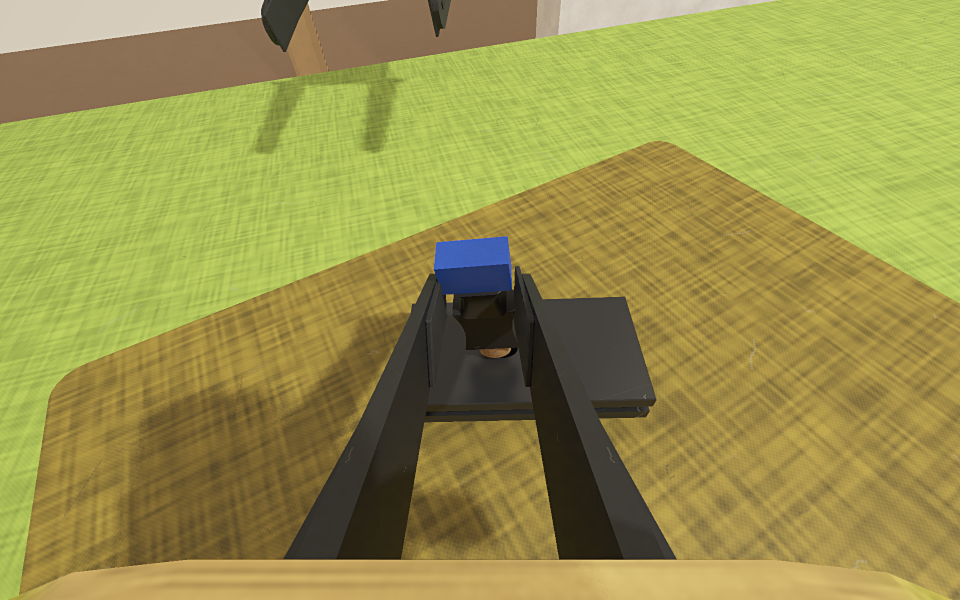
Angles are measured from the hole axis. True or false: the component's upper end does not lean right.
true
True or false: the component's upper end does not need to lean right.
false
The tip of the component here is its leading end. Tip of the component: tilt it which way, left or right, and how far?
5.4° to the left
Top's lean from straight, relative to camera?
6.3° toward the camera.
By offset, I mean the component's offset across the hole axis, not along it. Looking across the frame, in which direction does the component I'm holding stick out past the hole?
To the left.
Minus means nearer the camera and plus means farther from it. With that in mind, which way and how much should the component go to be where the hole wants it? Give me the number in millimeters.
+2.4 mm
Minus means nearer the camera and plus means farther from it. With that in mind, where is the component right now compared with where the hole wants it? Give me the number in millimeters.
-2.4 mm
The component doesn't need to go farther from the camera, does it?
Yes, it does.
